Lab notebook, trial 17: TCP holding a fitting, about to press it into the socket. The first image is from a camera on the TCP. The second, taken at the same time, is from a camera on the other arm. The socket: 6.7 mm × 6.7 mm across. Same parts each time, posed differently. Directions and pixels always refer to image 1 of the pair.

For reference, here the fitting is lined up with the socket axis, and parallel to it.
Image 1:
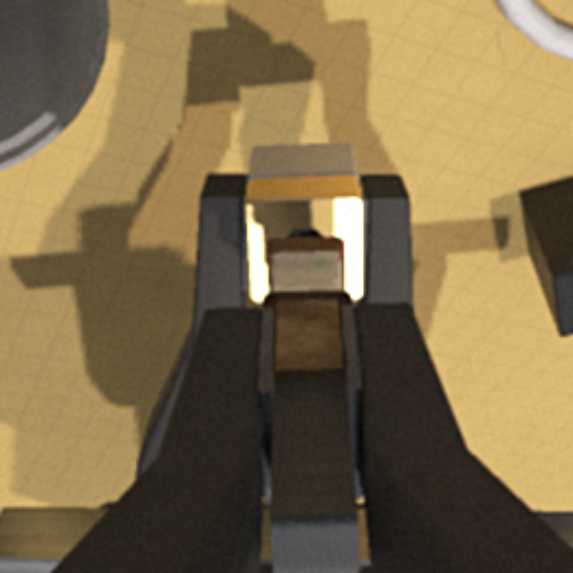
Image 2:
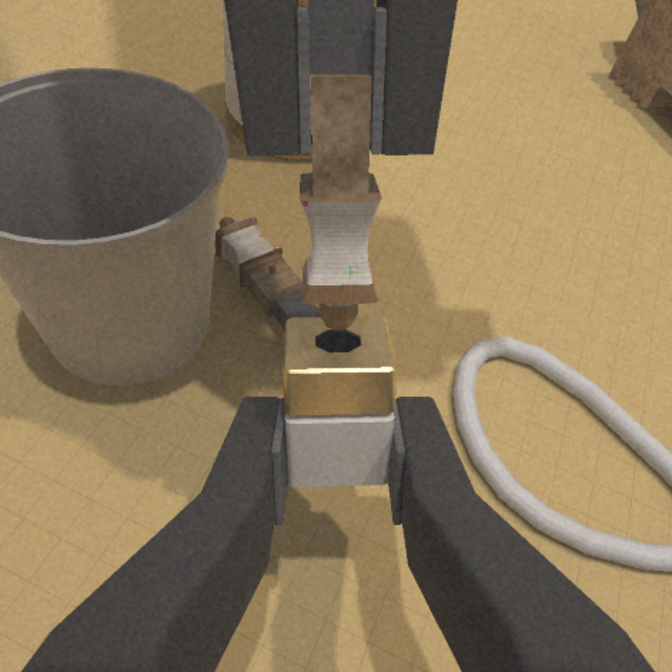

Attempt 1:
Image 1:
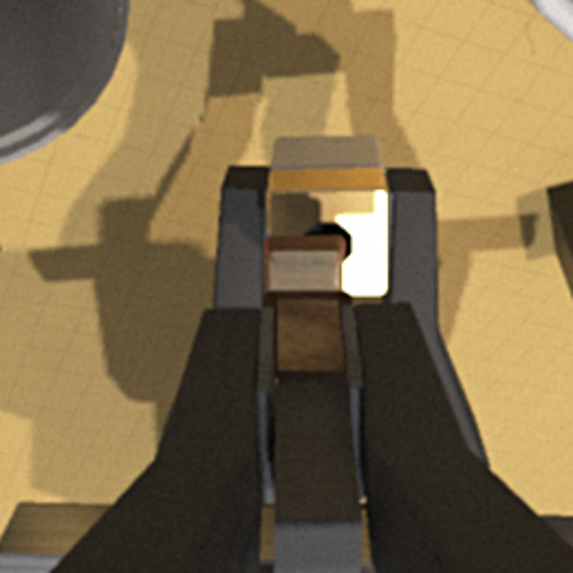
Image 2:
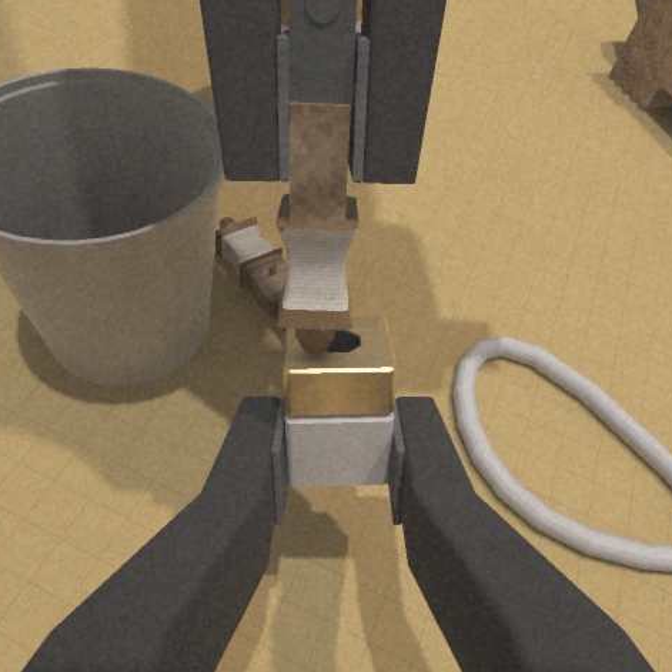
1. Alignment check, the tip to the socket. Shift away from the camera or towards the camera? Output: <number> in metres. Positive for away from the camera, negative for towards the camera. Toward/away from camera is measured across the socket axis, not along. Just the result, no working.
-0.0020
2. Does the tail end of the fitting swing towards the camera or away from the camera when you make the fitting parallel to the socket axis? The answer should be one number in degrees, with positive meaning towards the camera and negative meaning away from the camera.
1
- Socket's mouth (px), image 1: [328, 245]
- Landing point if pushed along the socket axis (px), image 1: [303, 257]
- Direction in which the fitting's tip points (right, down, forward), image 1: [-0.02, -0.42, 0.91]

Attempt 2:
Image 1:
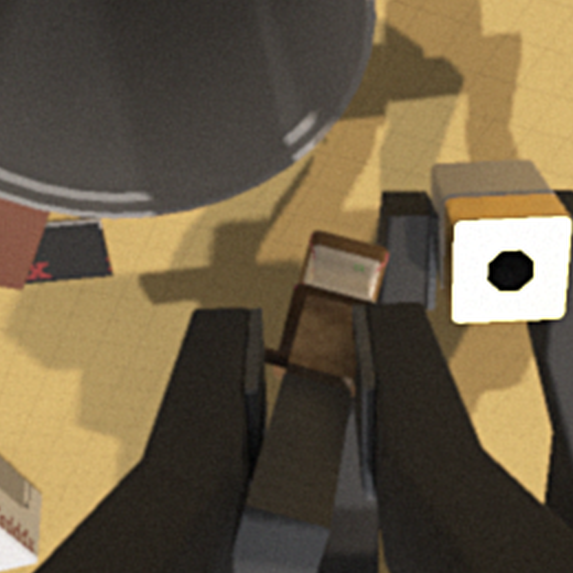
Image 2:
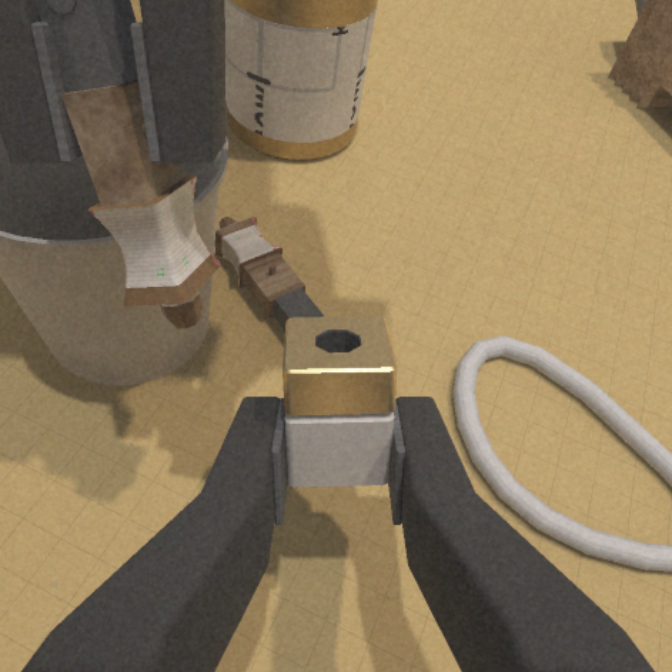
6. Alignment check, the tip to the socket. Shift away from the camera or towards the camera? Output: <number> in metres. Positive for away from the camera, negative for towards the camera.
0.0100
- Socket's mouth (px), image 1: [510, 271]
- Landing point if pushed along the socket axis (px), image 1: [343, 254]
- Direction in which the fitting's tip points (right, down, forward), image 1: [0.15, -0.41, 0.90]

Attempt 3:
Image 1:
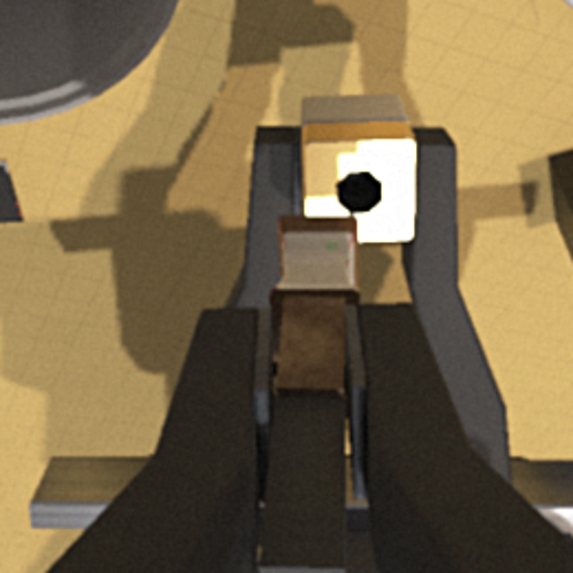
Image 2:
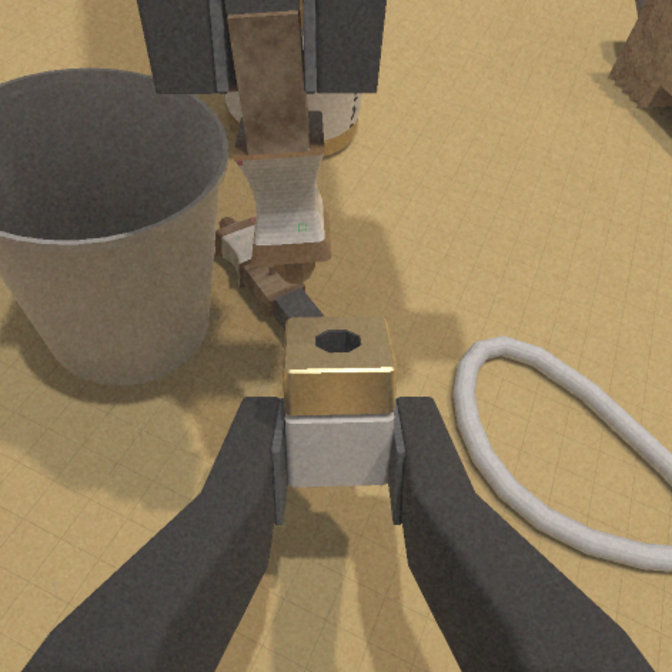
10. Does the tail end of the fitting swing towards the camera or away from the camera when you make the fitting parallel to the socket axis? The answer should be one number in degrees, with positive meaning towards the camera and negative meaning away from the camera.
11
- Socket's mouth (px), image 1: [359, 192]
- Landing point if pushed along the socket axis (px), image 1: [318, 195]
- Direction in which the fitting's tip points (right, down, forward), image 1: [0.05, -0.58, 0.81]

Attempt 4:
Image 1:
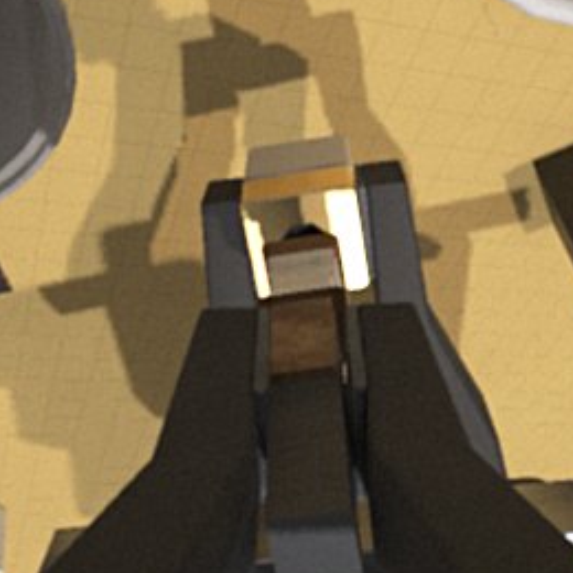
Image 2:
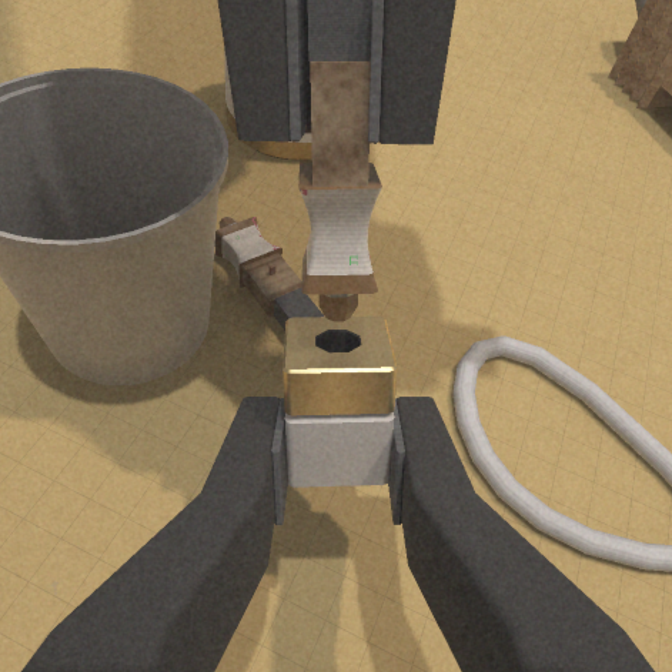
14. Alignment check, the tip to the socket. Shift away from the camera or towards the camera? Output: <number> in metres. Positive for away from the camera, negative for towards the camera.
-0.0001
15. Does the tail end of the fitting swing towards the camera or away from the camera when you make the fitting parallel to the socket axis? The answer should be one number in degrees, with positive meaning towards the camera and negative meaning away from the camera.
0
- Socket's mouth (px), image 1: [306, 246]
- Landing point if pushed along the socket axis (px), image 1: [306, 246]
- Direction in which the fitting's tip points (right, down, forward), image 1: [0.00, -0.41, 0.91]
